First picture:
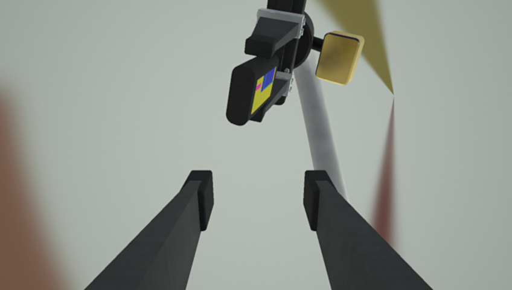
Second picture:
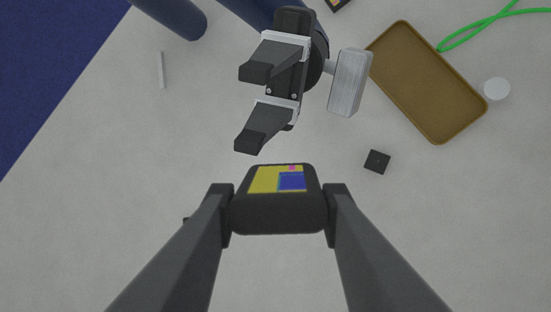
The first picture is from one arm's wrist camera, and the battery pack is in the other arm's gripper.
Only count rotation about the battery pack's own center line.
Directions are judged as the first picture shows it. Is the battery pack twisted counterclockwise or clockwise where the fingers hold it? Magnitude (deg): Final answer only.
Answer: 2.8° clockwise
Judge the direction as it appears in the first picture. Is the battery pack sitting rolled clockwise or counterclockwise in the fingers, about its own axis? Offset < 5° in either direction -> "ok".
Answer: ok
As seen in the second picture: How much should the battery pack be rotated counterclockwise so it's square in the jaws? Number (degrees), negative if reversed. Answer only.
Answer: -2.8
